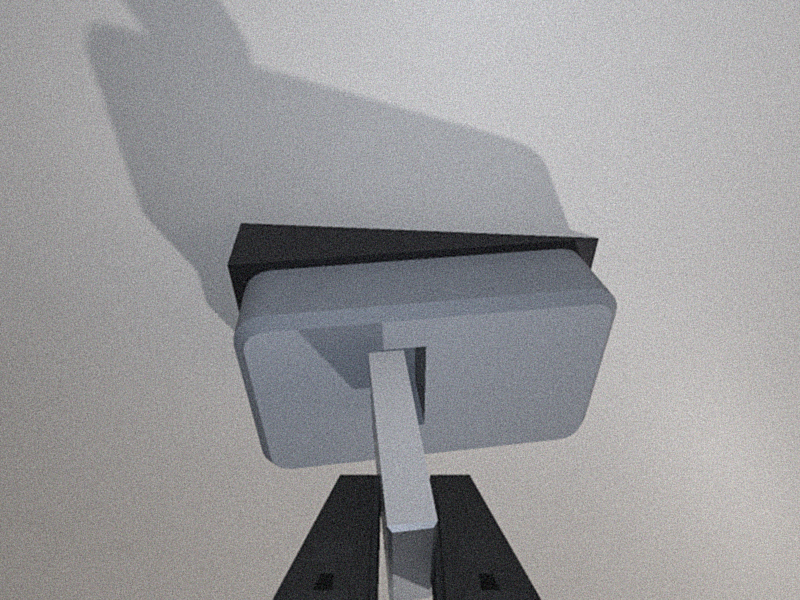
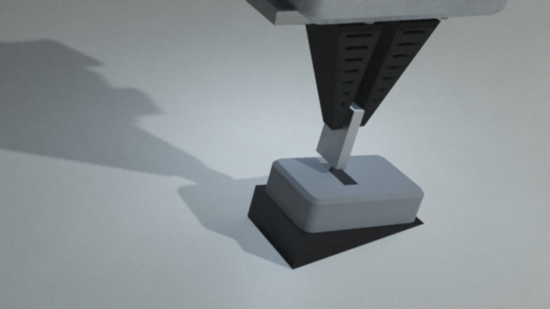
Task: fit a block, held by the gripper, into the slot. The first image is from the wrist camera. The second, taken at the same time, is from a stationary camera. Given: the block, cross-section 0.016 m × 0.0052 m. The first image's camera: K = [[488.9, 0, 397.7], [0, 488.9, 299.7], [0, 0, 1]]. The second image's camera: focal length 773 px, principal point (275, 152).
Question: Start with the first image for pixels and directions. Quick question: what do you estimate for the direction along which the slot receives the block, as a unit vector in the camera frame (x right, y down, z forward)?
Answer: [-0.12, -0.57, 0.81]
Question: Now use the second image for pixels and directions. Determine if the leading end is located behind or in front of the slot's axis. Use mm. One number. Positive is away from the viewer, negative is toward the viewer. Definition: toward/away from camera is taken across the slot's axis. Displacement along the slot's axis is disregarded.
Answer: 1.4
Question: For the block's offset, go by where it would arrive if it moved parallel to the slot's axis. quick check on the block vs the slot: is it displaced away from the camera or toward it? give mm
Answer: away from the camera, 1.4 mm
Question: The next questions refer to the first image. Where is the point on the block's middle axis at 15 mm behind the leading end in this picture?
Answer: (398, 469)
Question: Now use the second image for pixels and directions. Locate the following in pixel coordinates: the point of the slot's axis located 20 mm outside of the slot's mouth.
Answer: (353, 131)
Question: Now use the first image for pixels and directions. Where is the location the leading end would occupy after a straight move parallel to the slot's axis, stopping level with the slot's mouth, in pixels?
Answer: (384, 371)
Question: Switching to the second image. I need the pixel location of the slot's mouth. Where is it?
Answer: (339, 173)
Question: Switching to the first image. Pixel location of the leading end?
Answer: (386, 388)
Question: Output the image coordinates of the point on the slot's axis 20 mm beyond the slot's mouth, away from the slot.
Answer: (422, 495)
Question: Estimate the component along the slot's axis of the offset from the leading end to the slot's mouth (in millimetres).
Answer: 3.9
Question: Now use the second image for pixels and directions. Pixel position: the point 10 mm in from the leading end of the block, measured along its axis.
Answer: (336, 139)
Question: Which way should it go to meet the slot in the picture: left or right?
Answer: Right
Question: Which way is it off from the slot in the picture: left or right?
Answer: Left
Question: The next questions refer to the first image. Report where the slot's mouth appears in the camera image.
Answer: (403, 390)
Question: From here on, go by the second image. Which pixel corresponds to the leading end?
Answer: (330, 160)
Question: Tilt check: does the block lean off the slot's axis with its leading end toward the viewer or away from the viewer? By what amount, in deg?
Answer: 0.0°
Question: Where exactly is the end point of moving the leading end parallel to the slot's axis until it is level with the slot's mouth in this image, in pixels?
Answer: (327, 168)
